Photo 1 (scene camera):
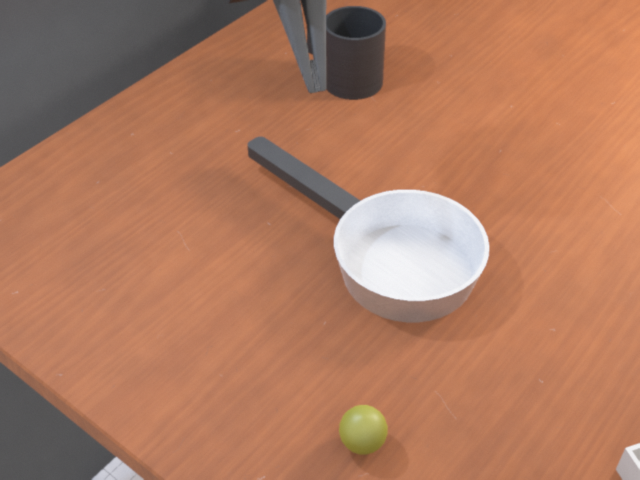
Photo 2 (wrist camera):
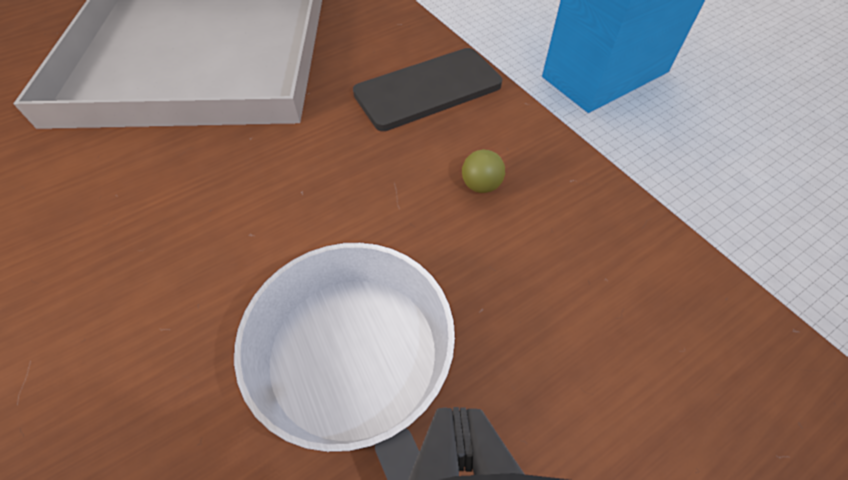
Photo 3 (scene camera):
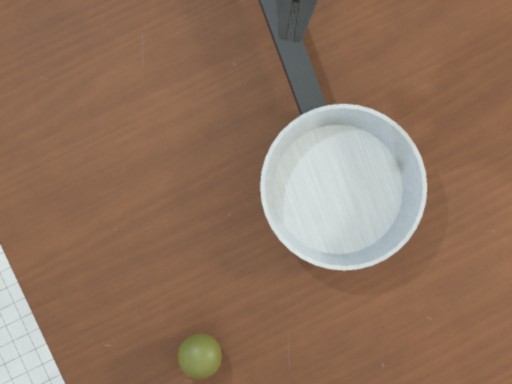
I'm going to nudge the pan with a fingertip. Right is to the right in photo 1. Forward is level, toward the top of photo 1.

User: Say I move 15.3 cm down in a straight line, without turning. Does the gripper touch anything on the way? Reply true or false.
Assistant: true
